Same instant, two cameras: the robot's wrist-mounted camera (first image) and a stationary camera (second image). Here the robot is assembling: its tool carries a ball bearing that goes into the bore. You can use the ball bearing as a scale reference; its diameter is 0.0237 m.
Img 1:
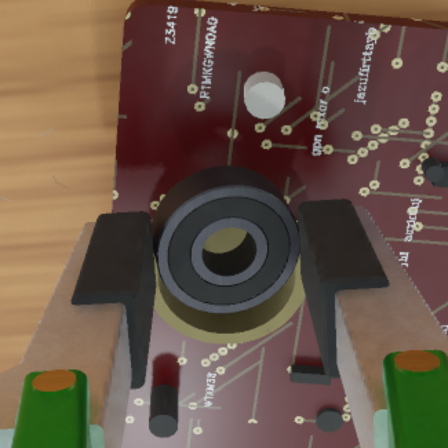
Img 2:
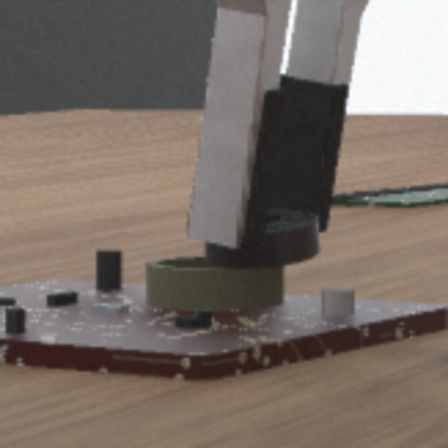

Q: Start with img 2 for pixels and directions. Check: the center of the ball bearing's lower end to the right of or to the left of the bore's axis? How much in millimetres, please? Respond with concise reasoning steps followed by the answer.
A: Leading end at [262, 254], bore at [215, 262]
Gap along the axis ≈ 2.0 mm
Pushed straight in, it lands at [262, 264]
Its miss has a component of 47.6 px to the right
Scale that way ≈ 4.83 px/mm
Offset = 47.6 / 4.83 = 9.9 mm
So: Right, 9.9 mm
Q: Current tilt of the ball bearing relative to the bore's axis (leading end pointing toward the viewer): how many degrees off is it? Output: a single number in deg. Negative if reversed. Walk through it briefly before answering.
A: If it were straight, the ball bearing would be seen about 85° from end-on
It's seen about 76° from end-on
Its back end leans 85 - 76 = 9° toward the viewer, so its leading end points away from the viewer
So: -9
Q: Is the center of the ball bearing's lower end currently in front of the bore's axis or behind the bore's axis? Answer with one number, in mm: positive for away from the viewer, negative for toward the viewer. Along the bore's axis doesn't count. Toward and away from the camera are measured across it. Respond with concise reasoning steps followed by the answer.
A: Img 2: leading end at [262, 254], bore at [215, 262]
Img 1: leading end at [221, 229], bore at [226, 276]
Let g be the gap along the axis, d the offset away from img 2's camera, and s the offset to the right in img 2
s ≈ 9.8 mm
In img 2 it looks 1.5 mm out along the axis: 1.0 g + 0.1 d = 1.5
In img 1 it looks -0.4 mm across the axis (right is positive): -0.91 d - 0.43 s = -0.4
Solving: g = 1.9 mm, d = -4.2 mm
So: -4.2
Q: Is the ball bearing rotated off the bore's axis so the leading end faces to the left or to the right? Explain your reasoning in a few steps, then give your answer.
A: Leading end at [262, 254]
10 mm back along its center line: [259, 207]
If it were straight, that would be at [262, 206]
The difference has a component of 3.0 px to the left
At about 4.84 px/mm, that's 3.0 / 4.84 = 0.6 mm
Its back end leans asin(0.6 / 10) = 3° that way, so its leading end points to the right
So: Right
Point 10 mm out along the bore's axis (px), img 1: [228, 310]
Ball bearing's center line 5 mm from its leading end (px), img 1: [226, 244]
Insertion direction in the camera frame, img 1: [0.01, -0.40, 0.92]
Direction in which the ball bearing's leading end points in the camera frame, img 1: [-0.14, -0.38, 0.91]
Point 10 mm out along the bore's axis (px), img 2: [214, 214]
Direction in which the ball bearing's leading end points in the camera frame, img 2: [0.06, 0.99, 0.09]
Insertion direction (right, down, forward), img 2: [0.00, 1.00, -0.05]
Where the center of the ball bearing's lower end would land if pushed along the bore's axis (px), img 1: [220, 223]
